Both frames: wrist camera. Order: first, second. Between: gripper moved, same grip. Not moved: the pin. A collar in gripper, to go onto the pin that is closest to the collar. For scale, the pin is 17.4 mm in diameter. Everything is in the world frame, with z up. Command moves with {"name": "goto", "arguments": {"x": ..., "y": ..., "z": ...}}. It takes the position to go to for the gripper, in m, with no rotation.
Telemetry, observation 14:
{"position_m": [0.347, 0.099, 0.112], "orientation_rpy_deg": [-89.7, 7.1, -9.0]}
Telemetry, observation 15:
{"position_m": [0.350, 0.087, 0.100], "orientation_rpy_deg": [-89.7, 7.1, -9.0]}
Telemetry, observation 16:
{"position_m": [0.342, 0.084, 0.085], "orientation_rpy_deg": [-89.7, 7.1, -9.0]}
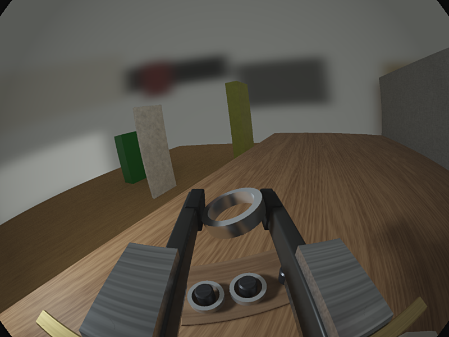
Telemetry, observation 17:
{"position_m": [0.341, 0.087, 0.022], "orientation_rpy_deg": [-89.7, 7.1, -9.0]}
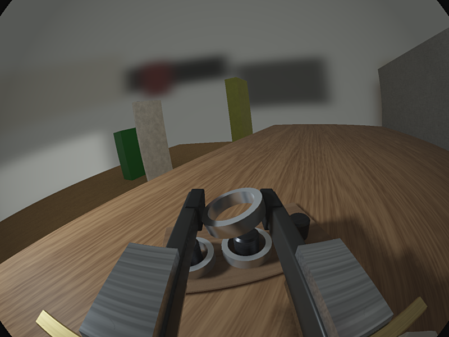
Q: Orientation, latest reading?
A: [-89.7, 7.1, -9.0]
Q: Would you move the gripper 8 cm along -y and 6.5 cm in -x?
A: {"name": "goto", "arguments": {"x": 0.276, "y": 0.007, "z": 0.022}}
